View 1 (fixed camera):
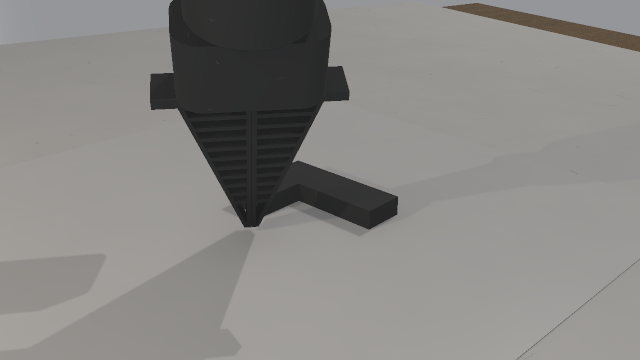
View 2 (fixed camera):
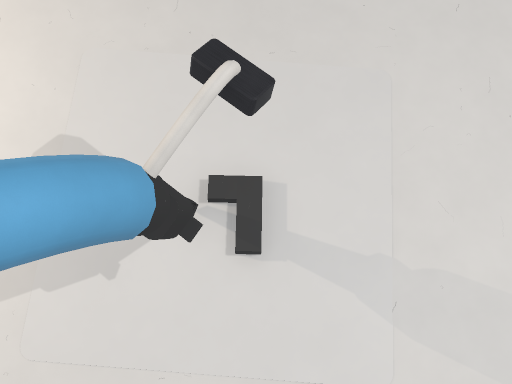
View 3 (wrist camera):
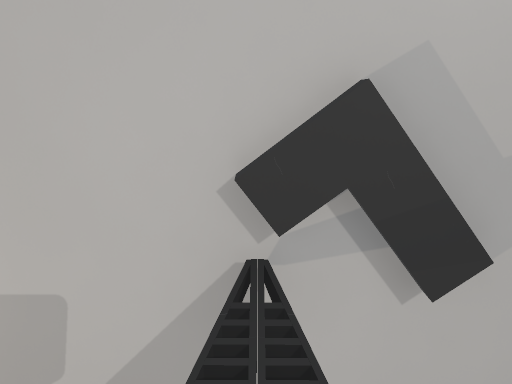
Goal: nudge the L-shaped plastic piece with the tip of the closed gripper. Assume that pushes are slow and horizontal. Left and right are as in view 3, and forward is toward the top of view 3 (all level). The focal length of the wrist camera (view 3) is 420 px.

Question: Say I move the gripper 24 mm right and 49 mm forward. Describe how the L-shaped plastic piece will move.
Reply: It slides, and turns clockwise by about 35° (seen from above).

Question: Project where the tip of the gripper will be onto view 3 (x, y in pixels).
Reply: [324, 142]

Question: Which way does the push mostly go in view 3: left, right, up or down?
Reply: up

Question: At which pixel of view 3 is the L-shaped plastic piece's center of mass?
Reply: [368, 190]

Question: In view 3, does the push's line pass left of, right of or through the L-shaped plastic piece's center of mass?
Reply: Left of it

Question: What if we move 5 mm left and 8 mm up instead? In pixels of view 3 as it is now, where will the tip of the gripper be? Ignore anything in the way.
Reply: [244, 277]

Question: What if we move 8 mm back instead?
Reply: [257, 288]
